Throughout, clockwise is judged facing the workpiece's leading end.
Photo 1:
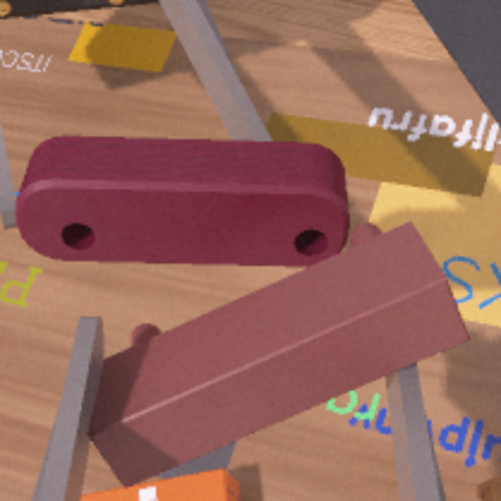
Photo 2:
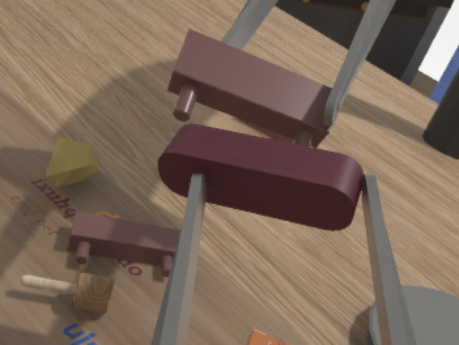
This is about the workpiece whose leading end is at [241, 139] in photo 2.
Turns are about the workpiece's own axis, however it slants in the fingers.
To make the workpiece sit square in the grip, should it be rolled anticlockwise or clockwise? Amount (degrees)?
Anticlockwise, 25.6 deg
